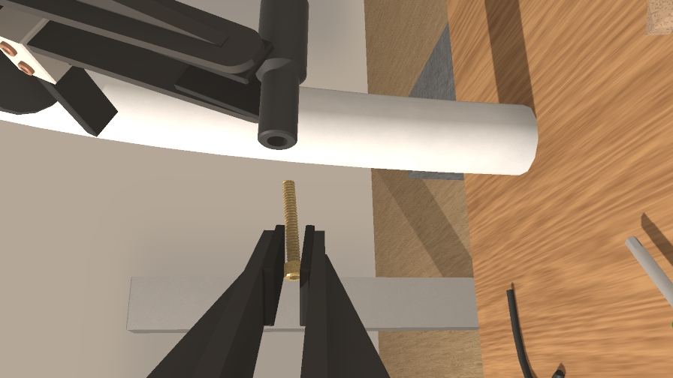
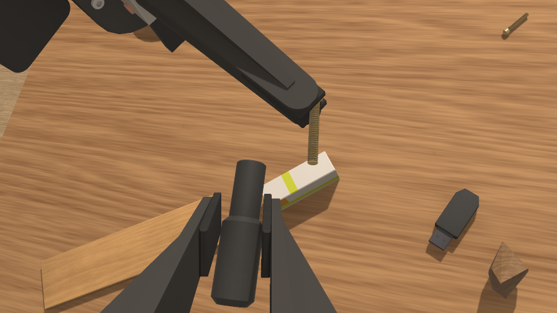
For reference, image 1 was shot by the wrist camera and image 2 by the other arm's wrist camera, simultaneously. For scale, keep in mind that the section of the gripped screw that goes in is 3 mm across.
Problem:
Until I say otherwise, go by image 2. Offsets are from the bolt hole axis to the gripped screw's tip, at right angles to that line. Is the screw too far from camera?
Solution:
No
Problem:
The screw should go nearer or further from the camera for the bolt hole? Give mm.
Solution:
Further, 2 mm.
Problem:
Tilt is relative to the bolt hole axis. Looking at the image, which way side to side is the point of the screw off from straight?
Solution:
Right
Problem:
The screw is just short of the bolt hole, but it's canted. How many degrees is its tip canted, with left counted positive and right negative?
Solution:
-3°
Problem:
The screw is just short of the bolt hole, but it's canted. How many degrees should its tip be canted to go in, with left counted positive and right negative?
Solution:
+3°
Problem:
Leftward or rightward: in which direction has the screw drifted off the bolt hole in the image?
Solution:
Rightward
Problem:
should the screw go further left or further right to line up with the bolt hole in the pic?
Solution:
further left
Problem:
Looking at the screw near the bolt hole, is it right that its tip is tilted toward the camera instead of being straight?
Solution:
Yes
